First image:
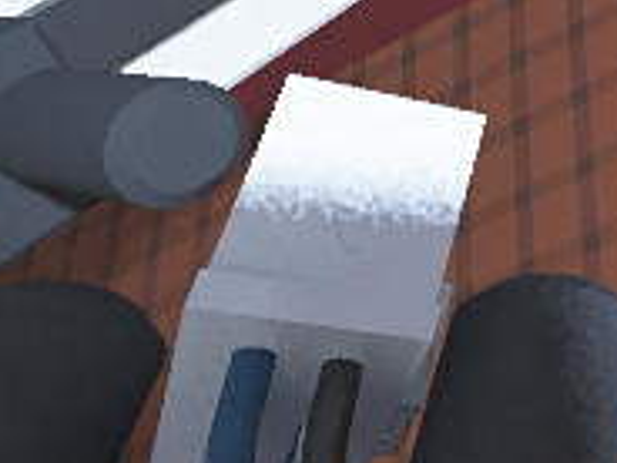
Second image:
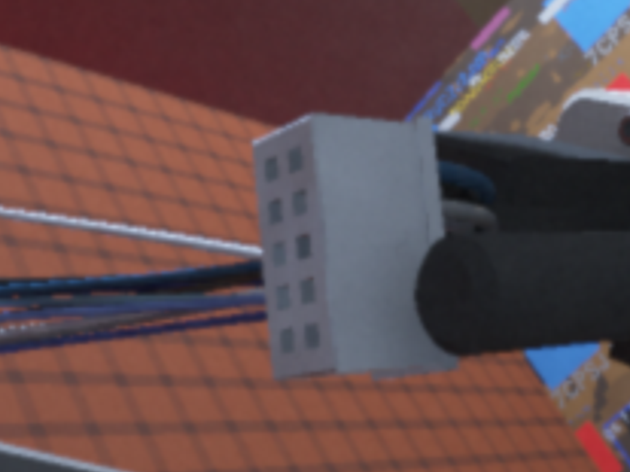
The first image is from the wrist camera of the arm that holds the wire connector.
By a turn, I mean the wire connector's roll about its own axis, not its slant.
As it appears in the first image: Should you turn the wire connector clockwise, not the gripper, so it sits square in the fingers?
no

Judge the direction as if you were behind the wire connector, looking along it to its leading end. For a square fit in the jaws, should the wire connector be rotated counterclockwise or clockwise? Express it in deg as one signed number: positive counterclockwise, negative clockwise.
+24

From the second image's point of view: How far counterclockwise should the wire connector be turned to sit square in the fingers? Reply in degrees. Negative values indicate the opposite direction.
-24
